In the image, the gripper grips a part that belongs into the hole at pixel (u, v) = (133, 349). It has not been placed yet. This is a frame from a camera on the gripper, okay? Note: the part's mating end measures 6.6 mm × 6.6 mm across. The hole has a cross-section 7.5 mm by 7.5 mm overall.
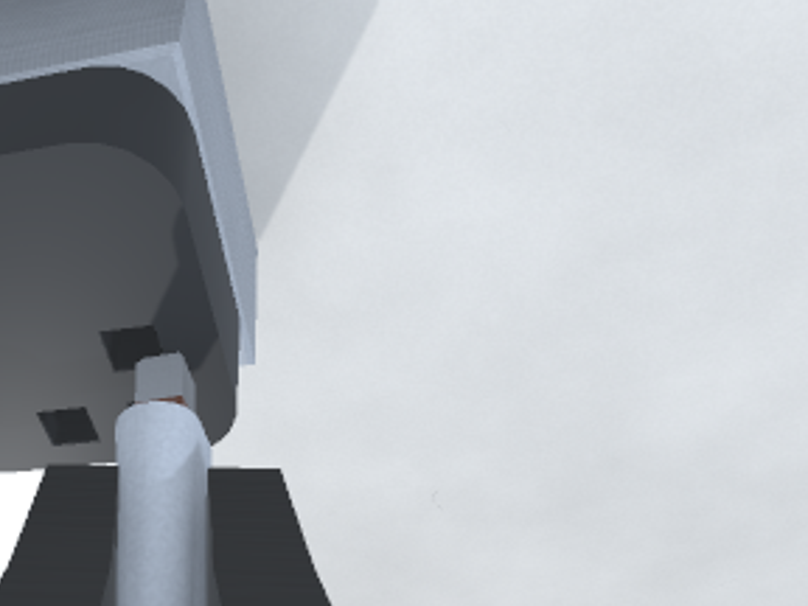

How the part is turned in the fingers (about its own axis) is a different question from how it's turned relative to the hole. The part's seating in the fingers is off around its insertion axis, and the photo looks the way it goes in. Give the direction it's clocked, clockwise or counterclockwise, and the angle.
counterclockwise, 17°

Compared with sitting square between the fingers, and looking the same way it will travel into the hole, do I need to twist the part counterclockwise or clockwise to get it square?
clockwise

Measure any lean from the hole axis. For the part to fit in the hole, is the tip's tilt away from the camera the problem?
No

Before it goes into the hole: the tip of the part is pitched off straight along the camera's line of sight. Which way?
Toward the lens

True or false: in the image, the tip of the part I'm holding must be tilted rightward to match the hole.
True

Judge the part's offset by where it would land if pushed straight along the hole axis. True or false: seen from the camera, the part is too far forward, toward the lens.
False

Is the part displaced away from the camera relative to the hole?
Yes

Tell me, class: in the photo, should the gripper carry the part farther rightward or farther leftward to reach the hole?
It should carry it farther leftward.

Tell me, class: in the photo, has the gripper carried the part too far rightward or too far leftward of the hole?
It has carried it too far rightward.
